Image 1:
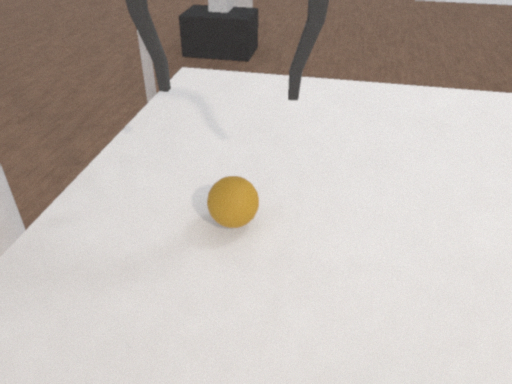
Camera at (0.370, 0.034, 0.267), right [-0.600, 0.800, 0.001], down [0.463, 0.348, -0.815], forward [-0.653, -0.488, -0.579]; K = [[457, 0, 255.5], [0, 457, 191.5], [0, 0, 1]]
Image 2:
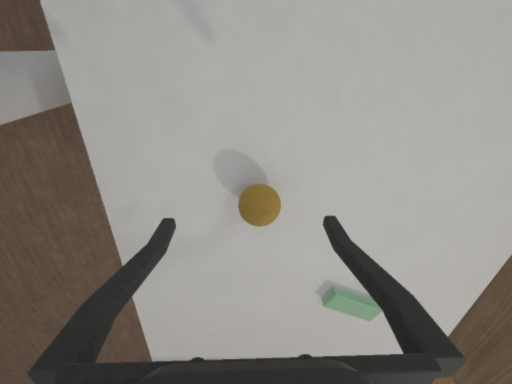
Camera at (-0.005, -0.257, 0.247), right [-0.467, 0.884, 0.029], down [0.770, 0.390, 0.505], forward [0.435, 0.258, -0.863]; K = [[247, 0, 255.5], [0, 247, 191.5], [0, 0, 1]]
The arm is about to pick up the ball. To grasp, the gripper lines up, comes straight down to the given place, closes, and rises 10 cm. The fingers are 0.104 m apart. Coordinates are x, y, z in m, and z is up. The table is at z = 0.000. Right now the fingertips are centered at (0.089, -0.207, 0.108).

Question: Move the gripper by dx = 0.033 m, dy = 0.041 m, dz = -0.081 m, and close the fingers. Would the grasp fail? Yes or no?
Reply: No

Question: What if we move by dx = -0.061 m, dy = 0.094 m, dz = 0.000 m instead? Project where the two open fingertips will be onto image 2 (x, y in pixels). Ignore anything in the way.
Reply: (336, 209) and (483, 207)

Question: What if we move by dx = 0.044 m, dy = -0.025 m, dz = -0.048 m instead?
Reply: (147, 215) and (260, 214)

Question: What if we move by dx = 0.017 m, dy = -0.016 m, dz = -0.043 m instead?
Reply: (163, 200) and (283, 198)

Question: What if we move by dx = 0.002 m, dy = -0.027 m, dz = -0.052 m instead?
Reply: (160, 176) and (281, 175)

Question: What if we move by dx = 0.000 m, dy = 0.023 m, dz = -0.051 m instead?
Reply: (214, 197) and (328, 196)

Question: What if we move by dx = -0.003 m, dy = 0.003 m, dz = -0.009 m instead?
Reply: (184, 215) and (326, 212)

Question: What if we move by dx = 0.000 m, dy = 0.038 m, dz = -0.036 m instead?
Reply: (228, 213) and (347, 212)

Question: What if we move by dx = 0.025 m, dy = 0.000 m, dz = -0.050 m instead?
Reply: (180, 209) and (293, 208)
